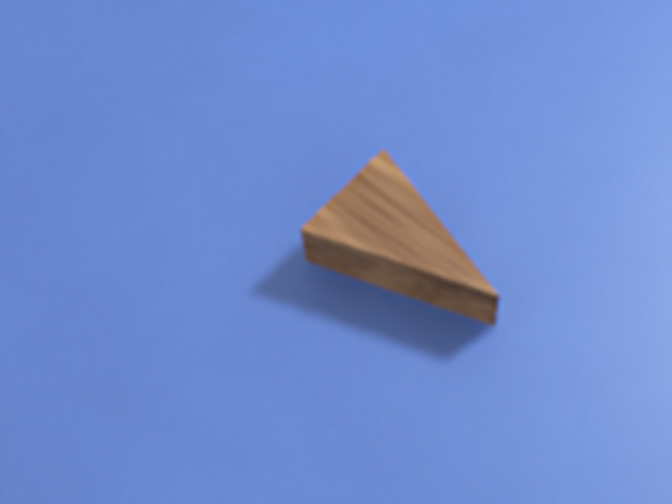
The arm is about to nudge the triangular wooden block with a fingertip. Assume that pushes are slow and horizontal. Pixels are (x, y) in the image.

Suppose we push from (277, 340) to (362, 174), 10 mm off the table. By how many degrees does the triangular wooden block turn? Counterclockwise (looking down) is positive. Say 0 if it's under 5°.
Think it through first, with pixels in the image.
In the image, it goes mostly up.
The center of mass is at (393, 239).
The push's line passes left of the center of mass.
Pushing up, left of the center of mass, turns it clockwise.
Answer: -66
